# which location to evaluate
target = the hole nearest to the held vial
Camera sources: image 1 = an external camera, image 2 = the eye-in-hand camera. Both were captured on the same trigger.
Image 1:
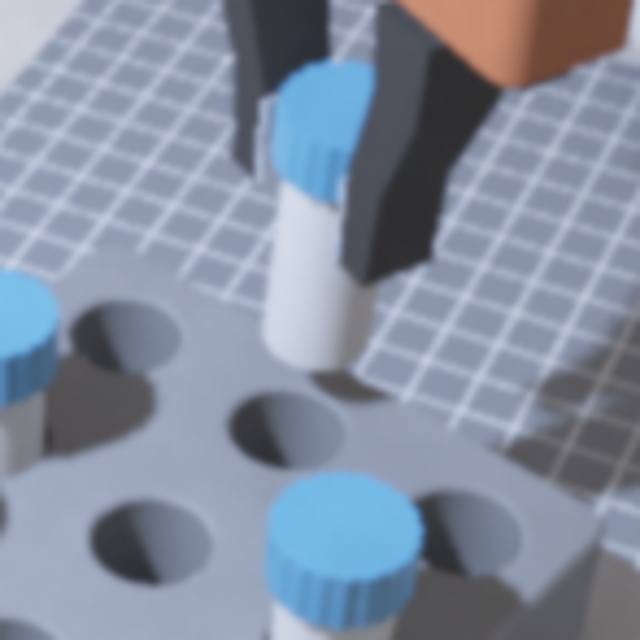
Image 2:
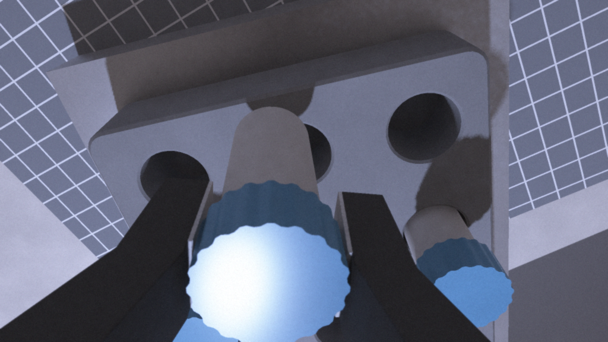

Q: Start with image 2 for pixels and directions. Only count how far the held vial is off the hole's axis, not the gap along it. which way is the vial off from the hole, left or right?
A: left
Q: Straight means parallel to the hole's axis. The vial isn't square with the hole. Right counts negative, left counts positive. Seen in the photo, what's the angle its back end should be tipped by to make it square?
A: 2.7°
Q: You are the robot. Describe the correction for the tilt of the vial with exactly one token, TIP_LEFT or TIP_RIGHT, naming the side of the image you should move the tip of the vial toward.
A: TIP_RIGHT
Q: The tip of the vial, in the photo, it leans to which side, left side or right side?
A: left
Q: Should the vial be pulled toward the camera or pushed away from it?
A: pushed
